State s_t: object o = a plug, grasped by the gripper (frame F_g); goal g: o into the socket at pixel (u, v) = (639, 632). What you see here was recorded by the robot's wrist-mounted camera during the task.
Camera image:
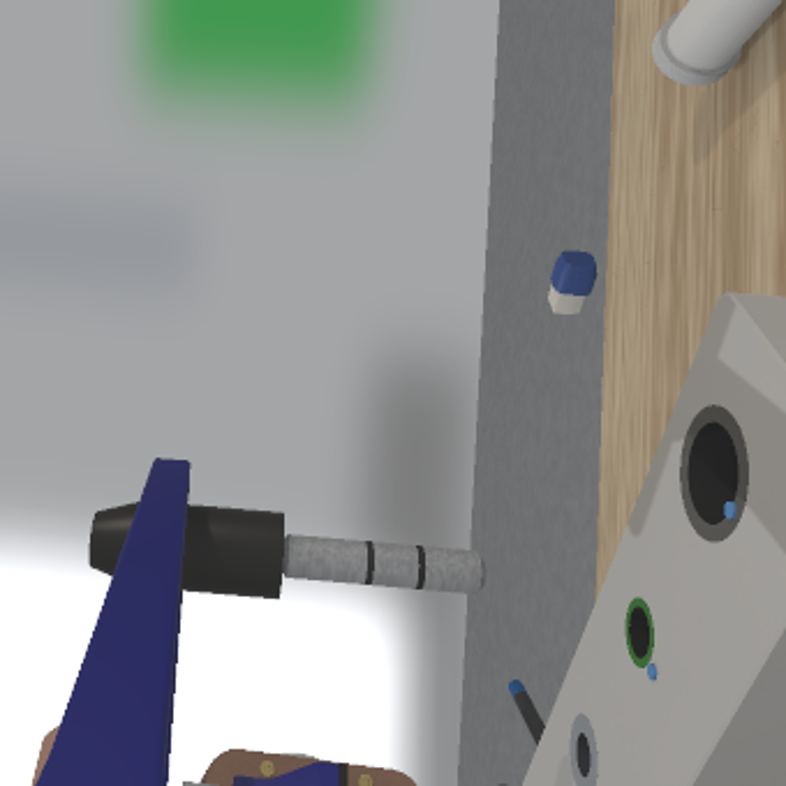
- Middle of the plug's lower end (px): x=481, y=572
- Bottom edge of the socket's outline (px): x=640, y=658
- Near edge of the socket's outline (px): x=650, y=634
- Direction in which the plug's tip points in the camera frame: [1.00, 0.07, -0.05]
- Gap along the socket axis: 19 mm
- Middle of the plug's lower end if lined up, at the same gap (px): x=496, y=615
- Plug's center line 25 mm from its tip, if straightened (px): x=313, y=553
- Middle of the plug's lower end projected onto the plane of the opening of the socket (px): x=613, y=588
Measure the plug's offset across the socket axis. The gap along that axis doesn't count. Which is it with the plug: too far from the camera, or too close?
Too far from the camera, 9 mm.
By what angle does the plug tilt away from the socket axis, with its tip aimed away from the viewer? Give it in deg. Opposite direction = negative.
2
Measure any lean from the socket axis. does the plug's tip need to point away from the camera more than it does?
no
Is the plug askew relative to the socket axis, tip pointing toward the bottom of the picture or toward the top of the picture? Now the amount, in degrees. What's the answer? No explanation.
2° up
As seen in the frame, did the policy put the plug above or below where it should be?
Above
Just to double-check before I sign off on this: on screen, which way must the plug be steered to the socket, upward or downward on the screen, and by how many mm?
Downward, 6 mm
